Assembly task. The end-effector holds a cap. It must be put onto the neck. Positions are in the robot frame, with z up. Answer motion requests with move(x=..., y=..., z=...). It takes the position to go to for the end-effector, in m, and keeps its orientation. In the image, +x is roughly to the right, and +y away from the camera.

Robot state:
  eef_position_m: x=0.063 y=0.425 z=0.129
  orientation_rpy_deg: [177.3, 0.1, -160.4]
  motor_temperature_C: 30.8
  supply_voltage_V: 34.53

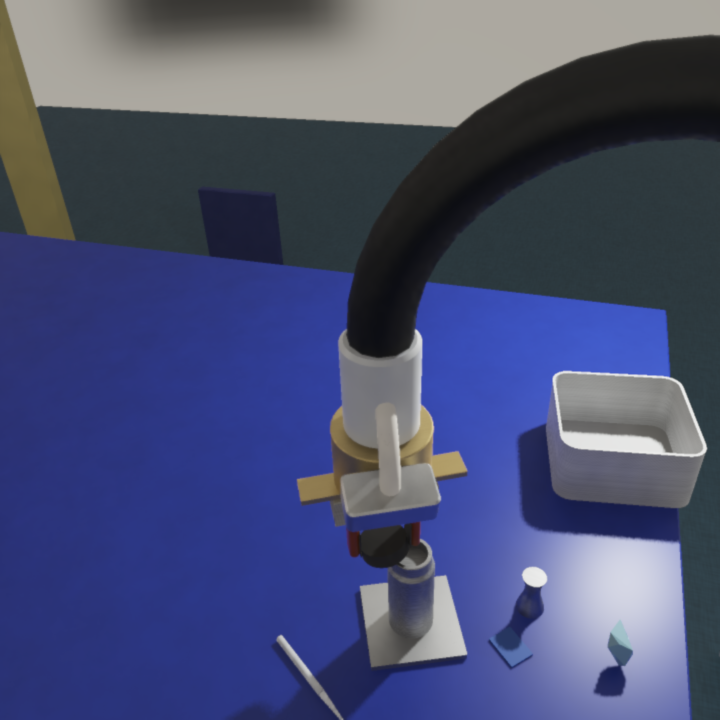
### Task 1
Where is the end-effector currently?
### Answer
x=0.063 y=0.425 z=0.129

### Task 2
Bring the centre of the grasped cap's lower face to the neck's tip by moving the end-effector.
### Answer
move(x=0.085, y=0.428, z=0.125)
